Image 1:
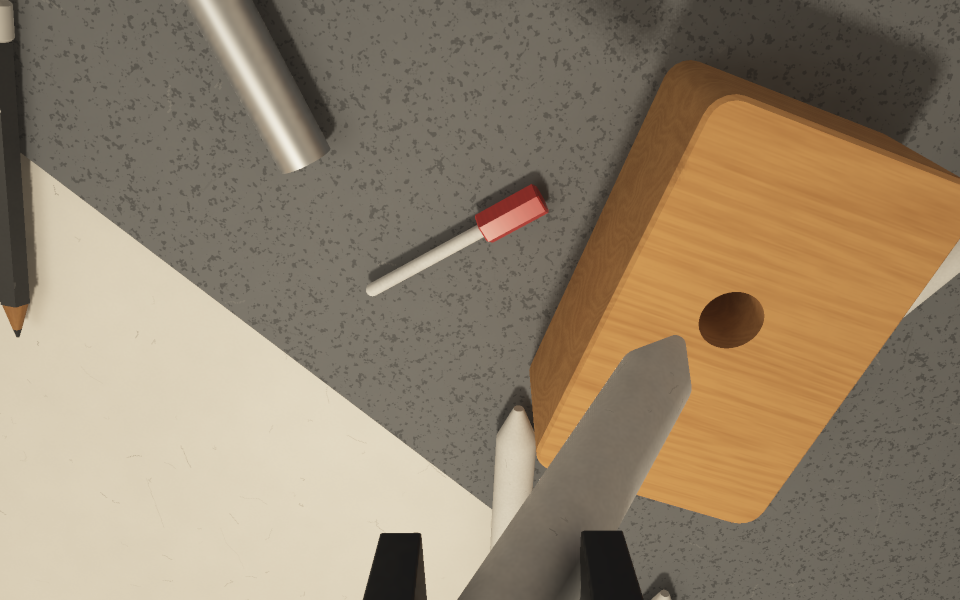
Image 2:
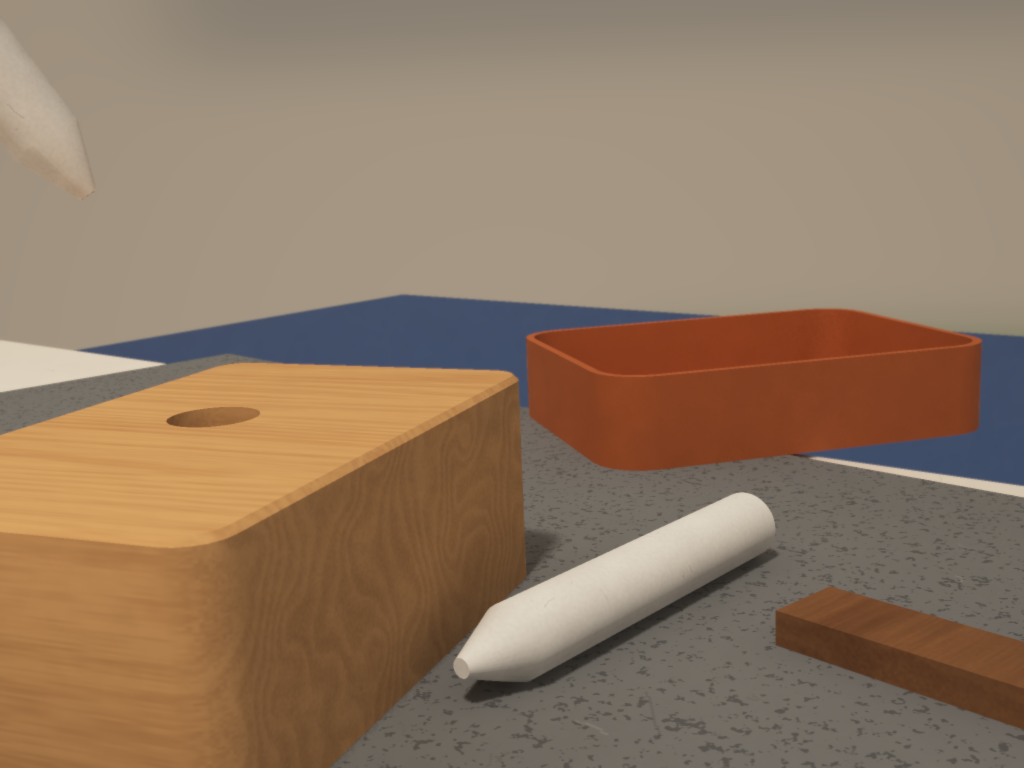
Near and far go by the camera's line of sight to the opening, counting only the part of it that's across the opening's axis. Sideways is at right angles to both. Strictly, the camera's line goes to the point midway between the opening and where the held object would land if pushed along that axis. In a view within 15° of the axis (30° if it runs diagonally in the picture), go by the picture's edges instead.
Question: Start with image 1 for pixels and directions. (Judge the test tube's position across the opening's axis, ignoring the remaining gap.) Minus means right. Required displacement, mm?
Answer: -12.6 mm

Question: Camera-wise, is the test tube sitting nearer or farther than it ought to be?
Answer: nearer

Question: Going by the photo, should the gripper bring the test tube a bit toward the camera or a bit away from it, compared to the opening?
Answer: A bit away from the camera, 27.7 mm.

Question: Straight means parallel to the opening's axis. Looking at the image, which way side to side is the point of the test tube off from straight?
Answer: Right
